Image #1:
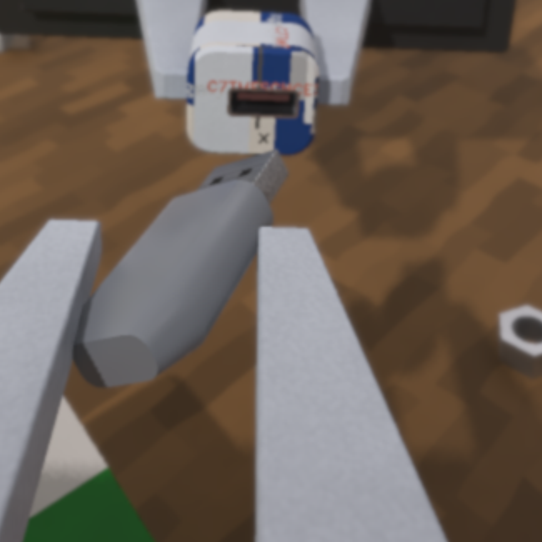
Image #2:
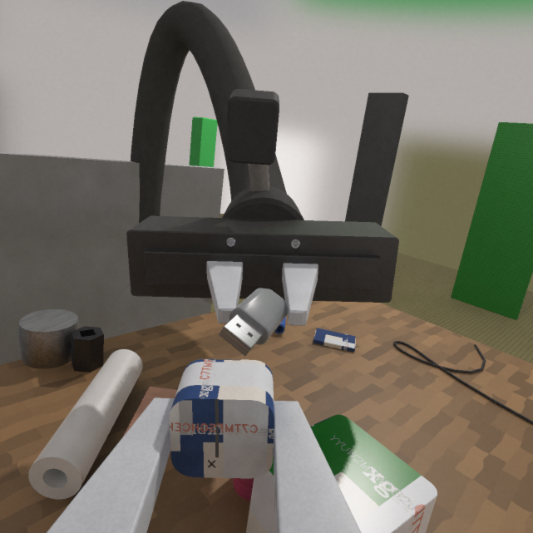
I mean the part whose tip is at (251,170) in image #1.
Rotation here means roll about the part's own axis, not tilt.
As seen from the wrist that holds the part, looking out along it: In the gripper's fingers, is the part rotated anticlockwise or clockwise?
anticlockwise
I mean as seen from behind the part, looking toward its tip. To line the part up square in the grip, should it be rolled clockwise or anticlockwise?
clockwise
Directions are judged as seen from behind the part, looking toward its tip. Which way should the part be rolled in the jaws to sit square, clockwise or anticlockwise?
clockwise
